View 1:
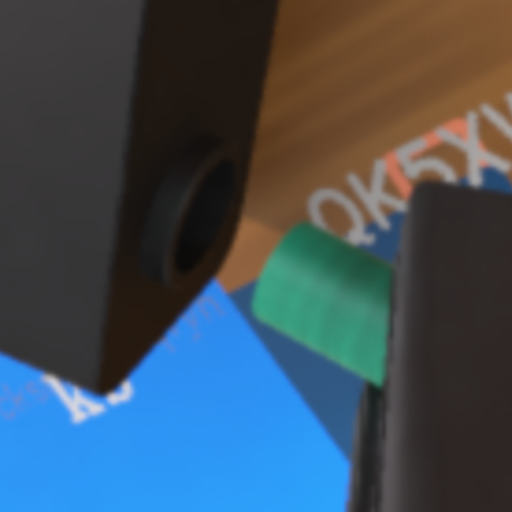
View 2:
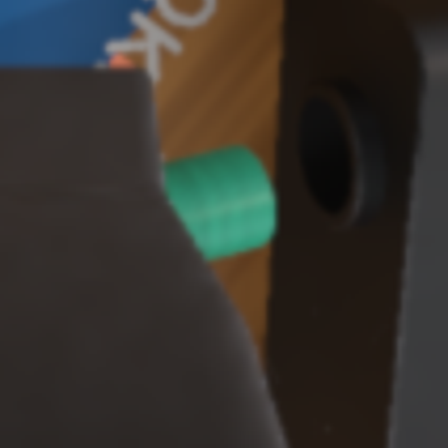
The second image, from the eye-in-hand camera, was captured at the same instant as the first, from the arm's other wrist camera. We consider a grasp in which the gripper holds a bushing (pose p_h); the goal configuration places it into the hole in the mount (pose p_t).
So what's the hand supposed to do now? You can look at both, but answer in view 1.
Tilt the bushing's rear end 6° toward the top of the picture and 7° to the far side, pivoting on its leading end. Move the bushing 2.0 mm toward the top of the picture and 3.6 mm to the far side. Then guide it straight in.
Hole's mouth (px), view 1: (206, 215)
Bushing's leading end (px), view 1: (284, 269)
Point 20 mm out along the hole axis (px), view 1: (385, 287)
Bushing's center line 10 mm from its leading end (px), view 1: (371, 316)
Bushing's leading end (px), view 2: (246, 195)
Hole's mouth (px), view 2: (323, 155)
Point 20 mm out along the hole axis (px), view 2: (146, 184)
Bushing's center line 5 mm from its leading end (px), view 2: (203, 206)
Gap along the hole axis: 10.7 mm
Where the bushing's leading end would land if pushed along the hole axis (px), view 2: (341, 179)
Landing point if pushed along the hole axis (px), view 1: (187, 230)
